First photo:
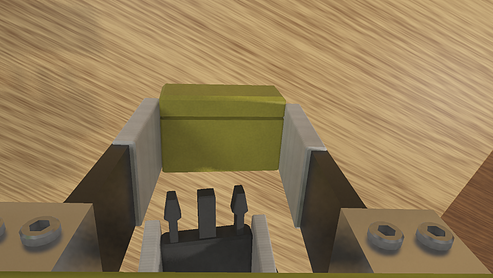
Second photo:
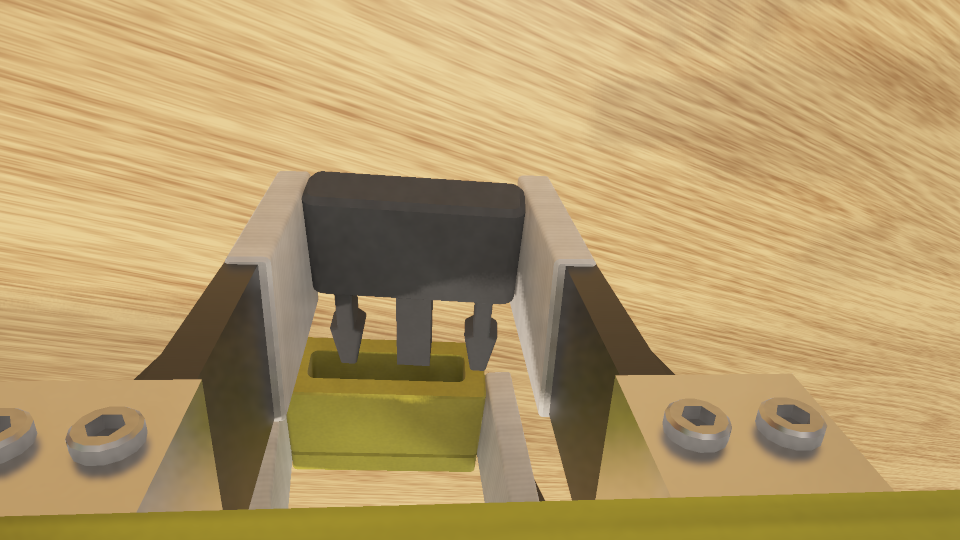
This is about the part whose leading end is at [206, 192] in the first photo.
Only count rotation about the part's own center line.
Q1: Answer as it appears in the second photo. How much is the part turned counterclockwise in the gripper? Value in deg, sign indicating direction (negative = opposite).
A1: -5
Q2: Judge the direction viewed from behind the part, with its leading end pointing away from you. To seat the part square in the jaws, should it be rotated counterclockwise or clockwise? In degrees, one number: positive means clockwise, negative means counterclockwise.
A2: -5
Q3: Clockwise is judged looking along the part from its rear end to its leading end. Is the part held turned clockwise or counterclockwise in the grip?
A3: Clockwise
